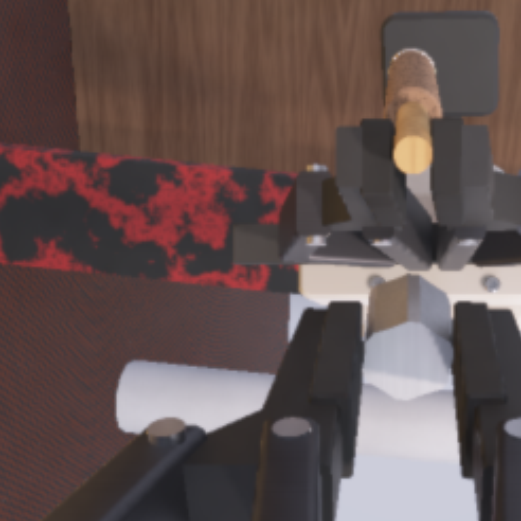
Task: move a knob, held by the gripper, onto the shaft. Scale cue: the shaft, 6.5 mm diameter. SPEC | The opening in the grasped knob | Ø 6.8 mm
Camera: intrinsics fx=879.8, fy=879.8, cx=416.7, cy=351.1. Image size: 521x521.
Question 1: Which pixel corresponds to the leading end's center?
(407, 311)

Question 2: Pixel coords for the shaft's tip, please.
(413, 155)

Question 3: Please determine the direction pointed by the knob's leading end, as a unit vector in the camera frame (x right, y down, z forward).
[-0.01, -0.56, 0.83]

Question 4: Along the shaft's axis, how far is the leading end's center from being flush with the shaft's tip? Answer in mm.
Hard to tell when looking along the axis: about 0 to 13 mm. A side view would help.

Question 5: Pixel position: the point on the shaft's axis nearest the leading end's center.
(413, 157)

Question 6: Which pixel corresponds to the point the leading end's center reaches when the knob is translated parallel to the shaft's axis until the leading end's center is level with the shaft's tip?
(407, 308)

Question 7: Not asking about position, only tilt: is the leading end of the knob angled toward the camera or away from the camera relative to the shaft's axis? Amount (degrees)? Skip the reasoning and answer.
Toward, 9 degrees

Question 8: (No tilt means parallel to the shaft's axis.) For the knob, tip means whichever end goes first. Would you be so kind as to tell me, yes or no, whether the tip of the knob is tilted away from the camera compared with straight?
No

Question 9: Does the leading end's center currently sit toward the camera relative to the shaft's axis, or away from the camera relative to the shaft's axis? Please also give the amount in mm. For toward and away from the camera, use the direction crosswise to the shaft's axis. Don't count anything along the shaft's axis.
Away, 28.0 mm

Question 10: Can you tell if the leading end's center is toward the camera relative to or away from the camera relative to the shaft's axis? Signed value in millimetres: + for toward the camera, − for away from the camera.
-28.0
